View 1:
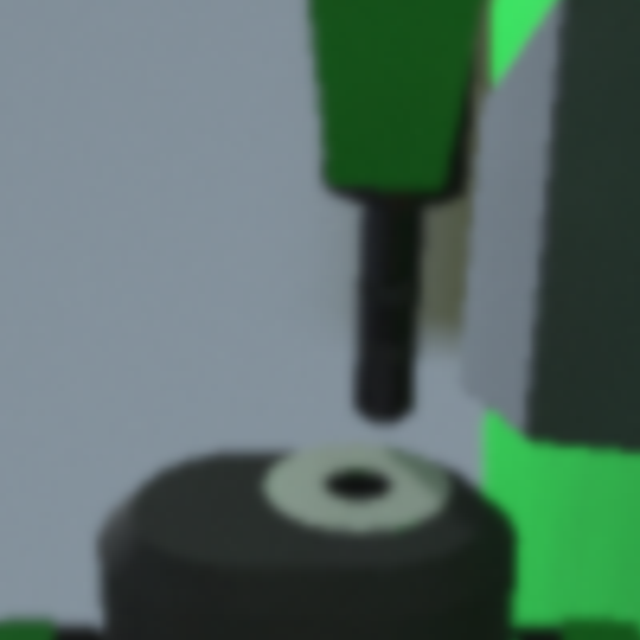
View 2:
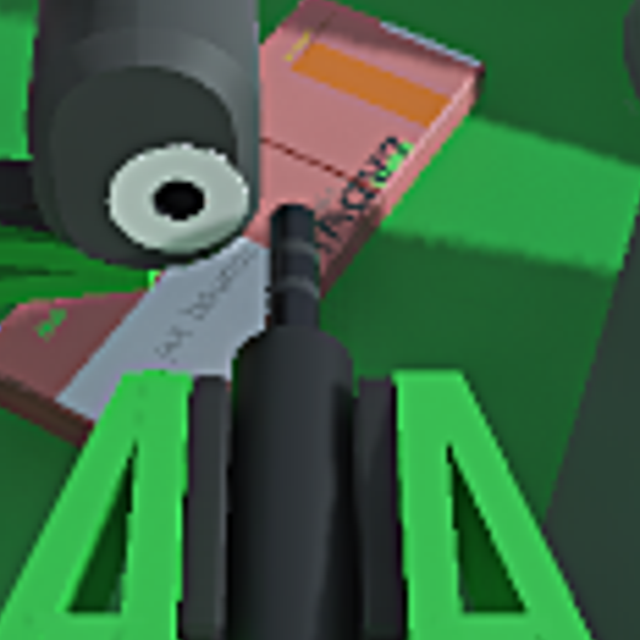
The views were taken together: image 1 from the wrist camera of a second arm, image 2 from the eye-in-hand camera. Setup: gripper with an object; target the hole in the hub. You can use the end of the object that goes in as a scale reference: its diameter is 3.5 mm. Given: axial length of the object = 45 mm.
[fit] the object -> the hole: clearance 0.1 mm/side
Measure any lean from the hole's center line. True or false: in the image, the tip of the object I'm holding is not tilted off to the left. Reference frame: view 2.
True
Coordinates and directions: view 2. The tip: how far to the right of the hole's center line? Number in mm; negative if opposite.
7.9
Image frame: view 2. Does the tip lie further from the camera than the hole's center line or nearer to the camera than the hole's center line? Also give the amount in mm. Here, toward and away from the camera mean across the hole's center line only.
further, 1.6 mm
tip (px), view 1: [382, 415]
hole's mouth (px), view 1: [357, 485]
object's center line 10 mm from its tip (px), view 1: [391, 251]
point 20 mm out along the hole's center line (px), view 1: [362, 119]
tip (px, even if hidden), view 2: [293, 215]
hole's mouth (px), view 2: [178, 200]
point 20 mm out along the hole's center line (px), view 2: [176, 417]
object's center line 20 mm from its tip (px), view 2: [292, 438]
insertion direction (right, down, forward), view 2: [-0.03, -0.76, 0.64]
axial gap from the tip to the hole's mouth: 0.2 mm
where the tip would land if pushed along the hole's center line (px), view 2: [293, 213]
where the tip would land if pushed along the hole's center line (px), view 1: [382, 418]
